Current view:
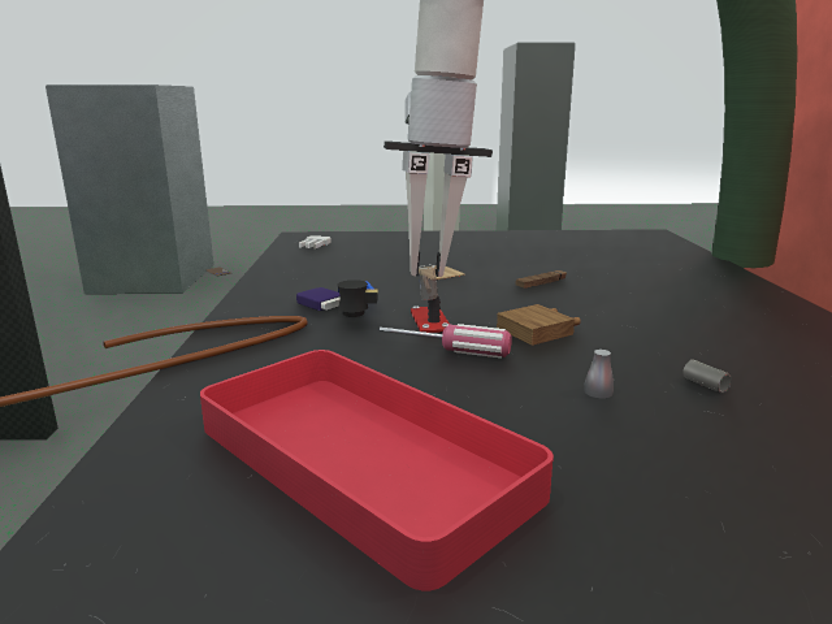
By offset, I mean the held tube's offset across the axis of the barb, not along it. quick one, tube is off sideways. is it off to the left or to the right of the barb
to the left

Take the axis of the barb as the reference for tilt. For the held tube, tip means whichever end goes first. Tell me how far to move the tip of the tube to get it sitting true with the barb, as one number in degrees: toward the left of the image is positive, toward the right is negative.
6°

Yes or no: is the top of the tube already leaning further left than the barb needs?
yes

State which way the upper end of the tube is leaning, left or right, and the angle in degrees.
Left, 6 degrees
